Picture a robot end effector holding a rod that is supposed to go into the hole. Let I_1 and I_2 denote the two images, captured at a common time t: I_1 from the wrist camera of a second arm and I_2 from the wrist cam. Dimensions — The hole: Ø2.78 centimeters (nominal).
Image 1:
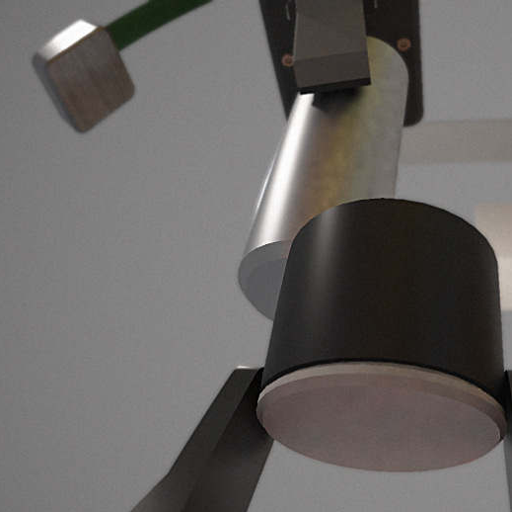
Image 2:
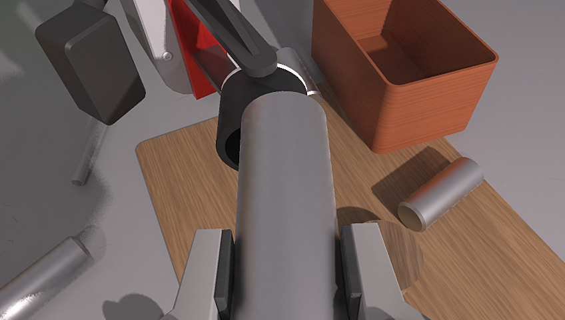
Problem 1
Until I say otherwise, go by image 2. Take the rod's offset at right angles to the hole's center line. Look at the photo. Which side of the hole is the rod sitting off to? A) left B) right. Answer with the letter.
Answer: B

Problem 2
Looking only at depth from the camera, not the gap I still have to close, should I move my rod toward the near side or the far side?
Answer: Toward the far side.

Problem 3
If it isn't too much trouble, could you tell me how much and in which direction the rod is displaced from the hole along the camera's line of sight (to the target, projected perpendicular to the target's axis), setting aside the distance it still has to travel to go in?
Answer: 16.5 mm toward the camera
